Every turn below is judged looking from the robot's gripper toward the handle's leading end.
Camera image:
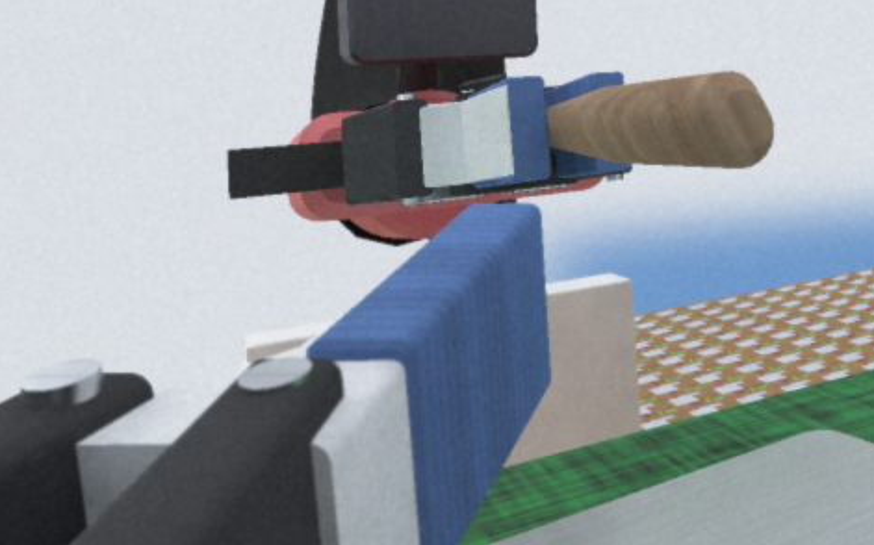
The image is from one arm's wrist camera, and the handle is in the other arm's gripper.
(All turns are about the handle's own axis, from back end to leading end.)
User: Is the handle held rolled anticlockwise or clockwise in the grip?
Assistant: Clockwise

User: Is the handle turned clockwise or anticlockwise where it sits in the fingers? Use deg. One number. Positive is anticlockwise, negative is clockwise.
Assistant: -27
